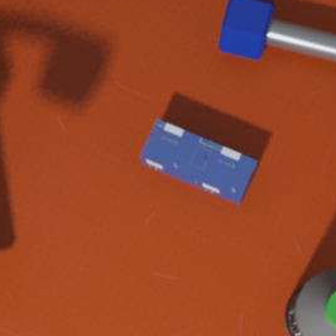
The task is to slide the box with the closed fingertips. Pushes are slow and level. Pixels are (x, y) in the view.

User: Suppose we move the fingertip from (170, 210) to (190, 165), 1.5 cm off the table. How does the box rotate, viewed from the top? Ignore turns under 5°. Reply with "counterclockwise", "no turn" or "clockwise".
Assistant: clockwise
